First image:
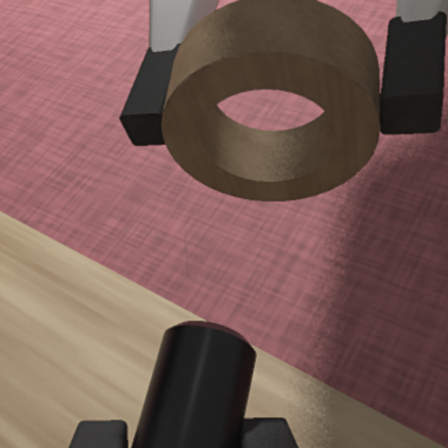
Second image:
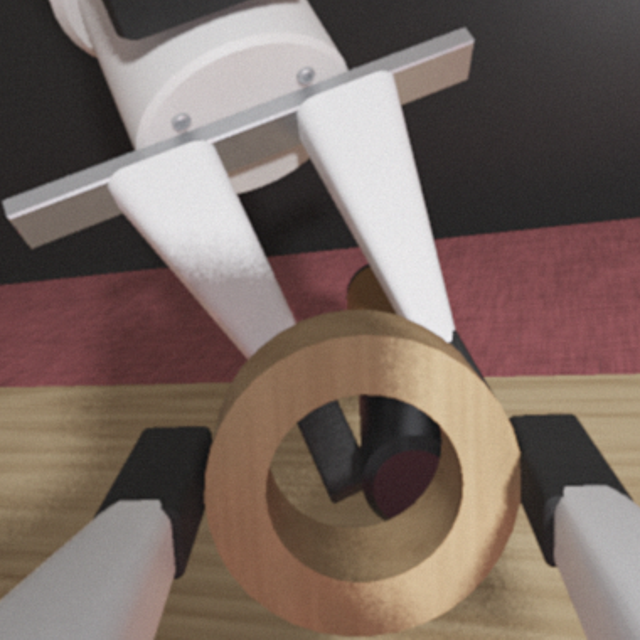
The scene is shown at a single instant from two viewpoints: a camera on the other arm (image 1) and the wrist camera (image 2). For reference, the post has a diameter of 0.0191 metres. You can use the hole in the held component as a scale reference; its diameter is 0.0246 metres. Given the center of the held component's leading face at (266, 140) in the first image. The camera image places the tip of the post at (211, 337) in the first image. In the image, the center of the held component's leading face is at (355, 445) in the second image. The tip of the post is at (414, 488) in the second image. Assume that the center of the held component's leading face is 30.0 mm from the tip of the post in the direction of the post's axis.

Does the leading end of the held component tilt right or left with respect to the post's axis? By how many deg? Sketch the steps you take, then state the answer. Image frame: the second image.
Leading end at (355, 445)
10 mm back along its center line: (362, 477)
If it were straight, that would be at (356, 482)
The difference has a component of 6.6 px right
At about 7.82 px/mm, that's 6.6 / 7.82 = 0.8 mm
Its rear end leans asin(0.8 / 10) = 5° that way, so its leading end points left
=> left, 5 deg
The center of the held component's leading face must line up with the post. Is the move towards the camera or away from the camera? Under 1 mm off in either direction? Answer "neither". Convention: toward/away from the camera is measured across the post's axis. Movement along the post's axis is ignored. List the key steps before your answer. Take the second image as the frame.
The second image: leading end at (355, 445), post at (414, 488)
The first image: leading end at (266, 140), post at (211, 337)
Let g be the gap along the axis, d the offset away from the second image's camera, and s the offset to the right in the second image
s ≈ -8.5 mm
In the second image it looks -6.7 mm out along the axis: 0.5 g + 0.87 d + 0.05 s = -6.7
In the first image it looks 37.6 mm out along the axis: 0.93 g - 0.36 d - 0.11 s = 37.6
Solving: g = 30.0 mm, d = -24.4 mm
=> away
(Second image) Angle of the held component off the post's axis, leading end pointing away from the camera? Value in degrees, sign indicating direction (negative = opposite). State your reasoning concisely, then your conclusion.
Leading end at (355, 445)
10 mm back along its center line: (362, 477)
If it were straight, that would be at (356, 482)
The difference has a component of 4.0 px towards the camera
At about 7.17 px/mm, that's 4.0 / 7.17 = 0.6 mm
Its rear end leans asin(0.6 / 10) = 3° that way, so its leading end points away from the camera
=> +3
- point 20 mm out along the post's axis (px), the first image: (231, 255)
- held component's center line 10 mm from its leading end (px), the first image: (270, 100)
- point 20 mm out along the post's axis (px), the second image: (425, 553)
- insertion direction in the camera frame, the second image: [0.01, -0.20, 0.98]
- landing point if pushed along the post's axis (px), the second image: (353, 367)
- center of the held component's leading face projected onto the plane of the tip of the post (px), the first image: (233, 279)
